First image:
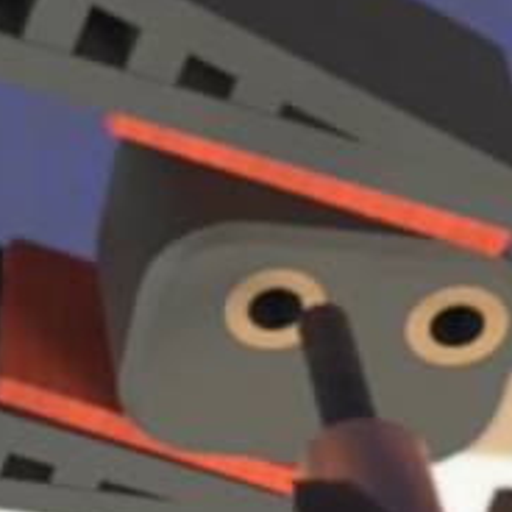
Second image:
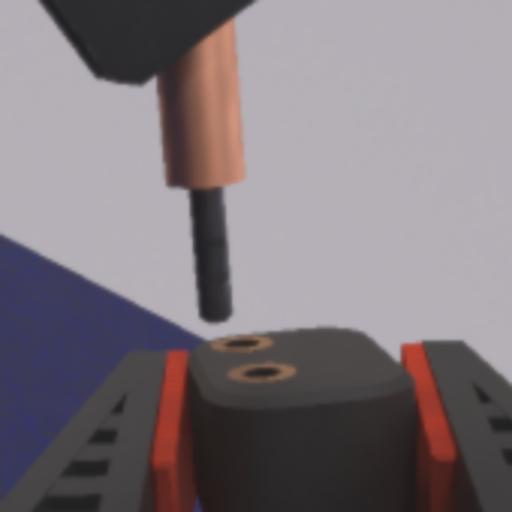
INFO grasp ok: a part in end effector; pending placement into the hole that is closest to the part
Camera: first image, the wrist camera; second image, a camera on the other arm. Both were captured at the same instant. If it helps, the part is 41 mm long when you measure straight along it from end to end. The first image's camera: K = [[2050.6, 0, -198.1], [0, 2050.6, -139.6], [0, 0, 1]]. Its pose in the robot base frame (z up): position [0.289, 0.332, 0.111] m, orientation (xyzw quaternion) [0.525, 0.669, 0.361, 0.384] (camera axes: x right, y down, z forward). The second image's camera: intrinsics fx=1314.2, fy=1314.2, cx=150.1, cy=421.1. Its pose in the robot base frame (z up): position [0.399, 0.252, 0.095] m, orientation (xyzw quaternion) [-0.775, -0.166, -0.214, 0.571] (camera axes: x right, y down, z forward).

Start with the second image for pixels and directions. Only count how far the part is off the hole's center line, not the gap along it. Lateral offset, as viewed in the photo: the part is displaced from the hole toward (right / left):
Left
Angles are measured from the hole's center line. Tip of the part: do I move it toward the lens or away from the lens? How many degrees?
Toward the lens, 2°
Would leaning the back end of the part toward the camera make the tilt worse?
Yes
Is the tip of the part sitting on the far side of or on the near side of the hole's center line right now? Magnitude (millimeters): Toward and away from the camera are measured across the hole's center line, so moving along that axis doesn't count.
1 mm to the far side
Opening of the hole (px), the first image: x=275, y=308
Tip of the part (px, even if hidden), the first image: x=321, y=318
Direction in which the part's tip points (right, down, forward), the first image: [0.05, -0.45, 0.89]
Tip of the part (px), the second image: x=216, y=320
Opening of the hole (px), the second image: x=261, y=373
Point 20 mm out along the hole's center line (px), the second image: x=250, y=175
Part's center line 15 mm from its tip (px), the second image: x=204, y=171
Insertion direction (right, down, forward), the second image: [0.08, 0.95, 0.29]
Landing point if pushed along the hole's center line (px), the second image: x=219, y=374
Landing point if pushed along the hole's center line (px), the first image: x=304, y=263
